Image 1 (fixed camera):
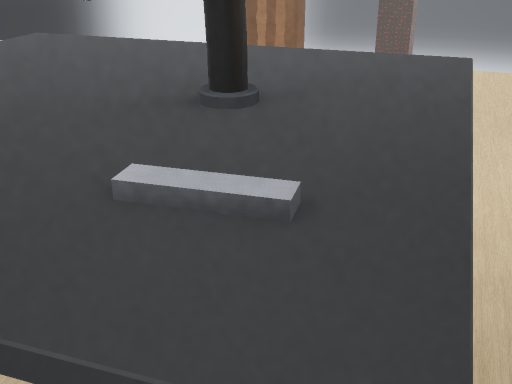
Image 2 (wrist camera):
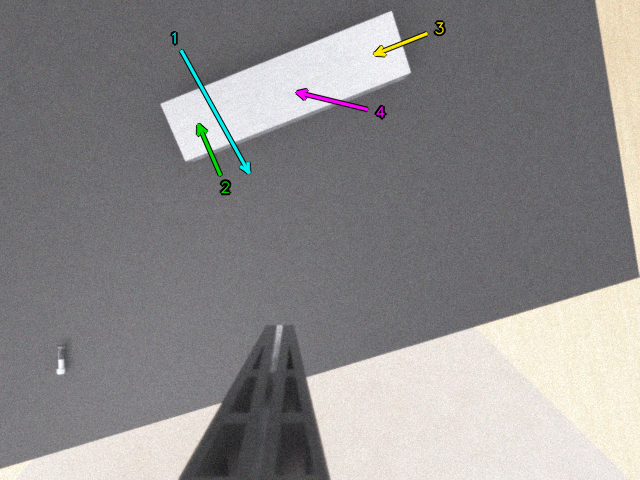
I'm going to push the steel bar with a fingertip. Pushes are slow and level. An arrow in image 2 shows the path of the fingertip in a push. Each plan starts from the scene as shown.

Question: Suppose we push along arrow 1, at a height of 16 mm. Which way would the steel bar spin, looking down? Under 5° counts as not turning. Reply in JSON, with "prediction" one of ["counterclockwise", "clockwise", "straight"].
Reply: {"prediction": "counterclockwise"}

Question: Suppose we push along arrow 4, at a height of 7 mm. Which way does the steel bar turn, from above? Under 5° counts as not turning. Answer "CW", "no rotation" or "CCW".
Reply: CCW

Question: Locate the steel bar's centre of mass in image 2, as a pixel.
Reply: (286, 91)
